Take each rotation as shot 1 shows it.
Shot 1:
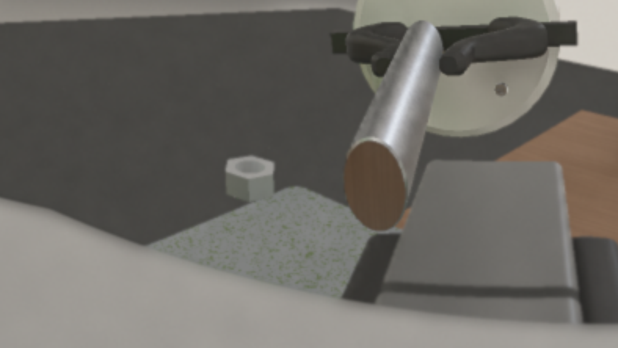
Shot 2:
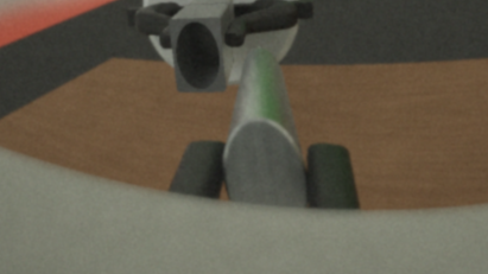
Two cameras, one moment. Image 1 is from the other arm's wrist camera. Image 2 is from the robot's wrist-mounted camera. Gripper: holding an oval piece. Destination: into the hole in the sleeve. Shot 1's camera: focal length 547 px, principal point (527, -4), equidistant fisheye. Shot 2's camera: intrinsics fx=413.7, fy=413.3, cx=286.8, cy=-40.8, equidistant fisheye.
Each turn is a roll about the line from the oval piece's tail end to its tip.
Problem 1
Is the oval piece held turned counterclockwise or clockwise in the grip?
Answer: Clockwise
